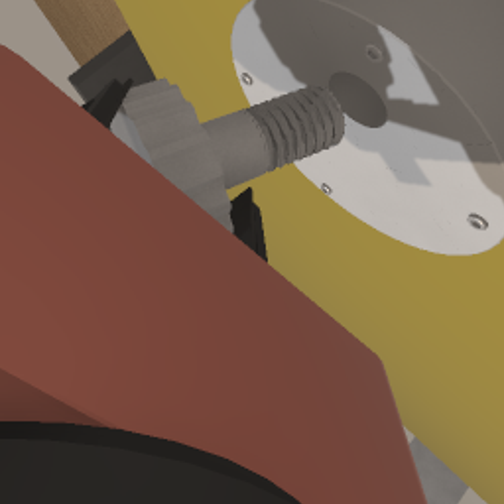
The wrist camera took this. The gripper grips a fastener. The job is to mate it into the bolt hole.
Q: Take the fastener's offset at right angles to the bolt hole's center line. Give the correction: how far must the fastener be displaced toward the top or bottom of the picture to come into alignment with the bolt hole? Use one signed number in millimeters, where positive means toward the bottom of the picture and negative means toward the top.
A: +3.7 mm
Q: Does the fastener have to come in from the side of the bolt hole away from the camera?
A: Yes
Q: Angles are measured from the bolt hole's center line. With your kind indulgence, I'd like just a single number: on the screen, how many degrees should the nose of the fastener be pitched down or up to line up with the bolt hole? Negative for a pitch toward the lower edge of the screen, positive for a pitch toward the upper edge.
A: +20.0°
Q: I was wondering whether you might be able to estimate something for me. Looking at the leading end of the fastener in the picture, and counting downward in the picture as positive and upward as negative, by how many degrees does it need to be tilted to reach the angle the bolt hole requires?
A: -20.0°
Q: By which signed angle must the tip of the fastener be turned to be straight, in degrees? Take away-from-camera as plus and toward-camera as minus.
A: -8.9°
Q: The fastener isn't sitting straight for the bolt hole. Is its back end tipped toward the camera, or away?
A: Toward
